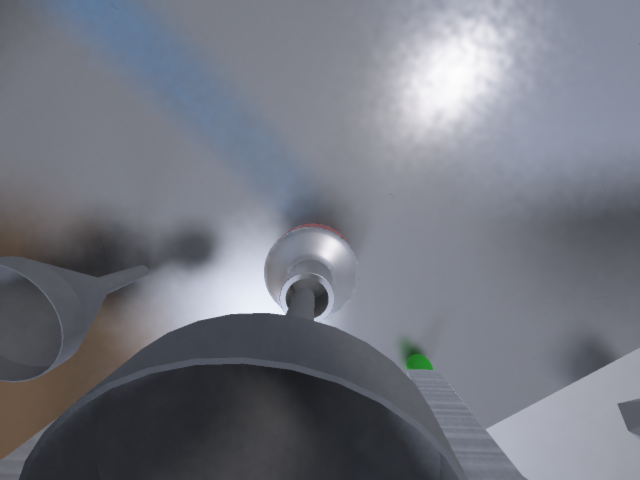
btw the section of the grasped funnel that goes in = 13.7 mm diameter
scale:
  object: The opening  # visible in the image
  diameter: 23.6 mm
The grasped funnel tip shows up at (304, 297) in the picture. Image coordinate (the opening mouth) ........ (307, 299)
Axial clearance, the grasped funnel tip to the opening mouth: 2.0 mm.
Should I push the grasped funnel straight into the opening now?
Yes. It's lined up and straight, so push it straight in.

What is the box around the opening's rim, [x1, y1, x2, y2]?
[285, 278, 328, 319]

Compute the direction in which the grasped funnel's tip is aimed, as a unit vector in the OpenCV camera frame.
[0.02, -0.17, 0.99]

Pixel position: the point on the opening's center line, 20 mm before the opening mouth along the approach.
(303, 318)

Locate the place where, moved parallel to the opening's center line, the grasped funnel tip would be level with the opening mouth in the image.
(304, 295)
